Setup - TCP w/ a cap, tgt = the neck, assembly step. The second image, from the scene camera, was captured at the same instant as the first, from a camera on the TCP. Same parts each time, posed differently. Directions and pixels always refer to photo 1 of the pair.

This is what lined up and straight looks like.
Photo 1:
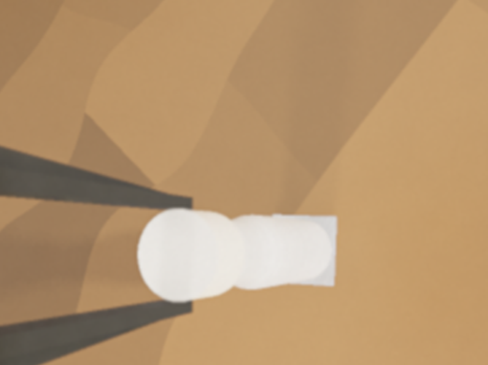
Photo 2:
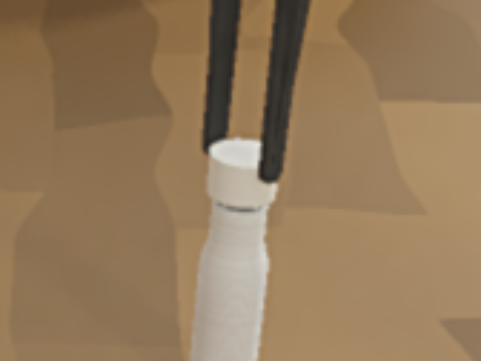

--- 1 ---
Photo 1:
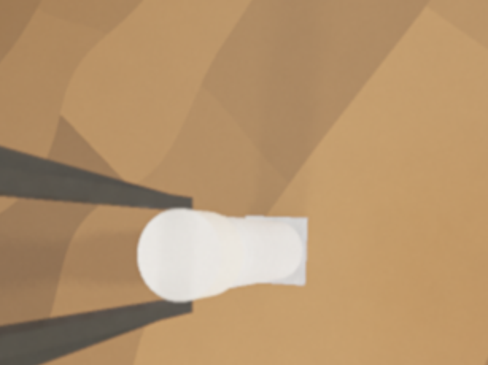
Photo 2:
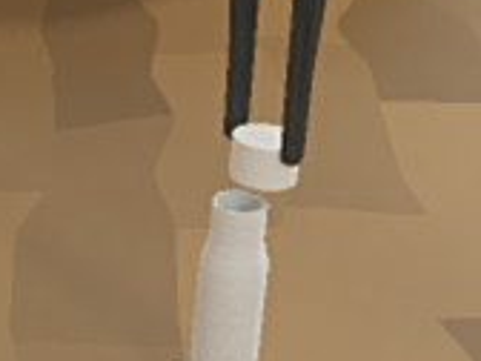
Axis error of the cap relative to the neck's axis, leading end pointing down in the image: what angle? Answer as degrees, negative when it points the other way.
-0.1

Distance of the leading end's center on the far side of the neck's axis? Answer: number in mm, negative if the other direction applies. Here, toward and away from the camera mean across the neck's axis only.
-10.0

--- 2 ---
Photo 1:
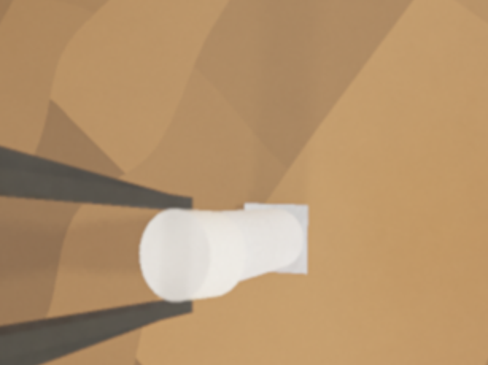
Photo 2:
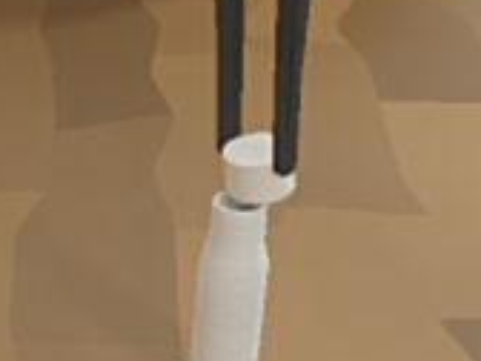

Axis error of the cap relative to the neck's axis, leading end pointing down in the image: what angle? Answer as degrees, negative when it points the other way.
5.5

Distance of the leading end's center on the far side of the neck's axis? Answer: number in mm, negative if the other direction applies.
-10.4
